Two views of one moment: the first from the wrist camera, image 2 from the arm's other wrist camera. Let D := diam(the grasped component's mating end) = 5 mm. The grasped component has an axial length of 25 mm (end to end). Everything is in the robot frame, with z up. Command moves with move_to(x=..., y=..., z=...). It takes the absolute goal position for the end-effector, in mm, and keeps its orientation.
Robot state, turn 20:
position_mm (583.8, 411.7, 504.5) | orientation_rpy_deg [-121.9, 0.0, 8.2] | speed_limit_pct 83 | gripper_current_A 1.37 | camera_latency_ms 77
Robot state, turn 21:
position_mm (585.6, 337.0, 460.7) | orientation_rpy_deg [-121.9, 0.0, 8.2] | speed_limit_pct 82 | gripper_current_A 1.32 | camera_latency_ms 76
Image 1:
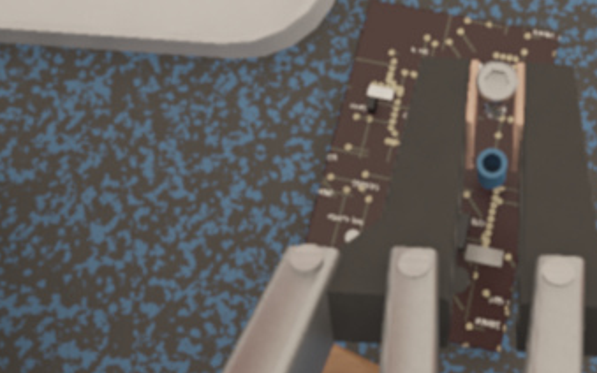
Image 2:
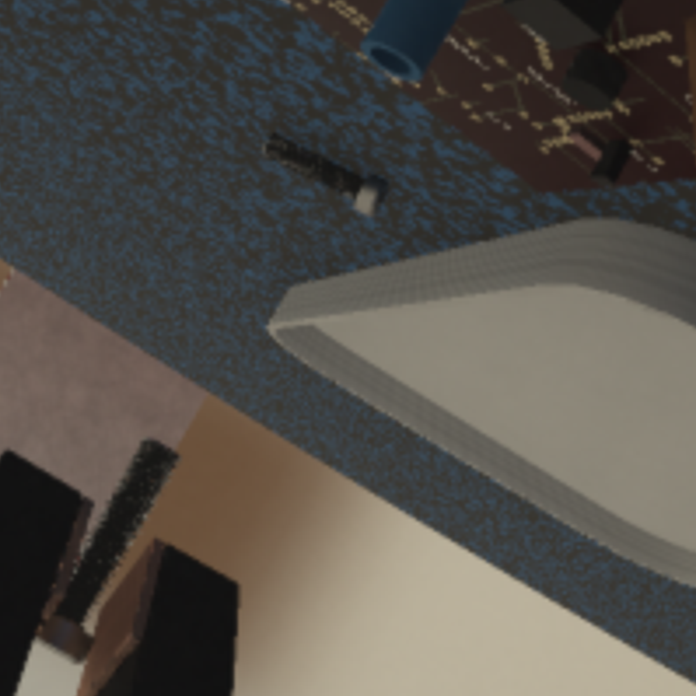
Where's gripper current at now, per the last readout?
1.32 A
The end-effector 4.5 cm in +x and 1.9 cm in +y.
move_to(x=630.6, y=356.0, z=460.7)
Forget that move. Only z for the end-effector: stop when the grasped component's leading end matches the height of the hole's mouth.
move_to(x=585.6, y=337.0, z=409.9)
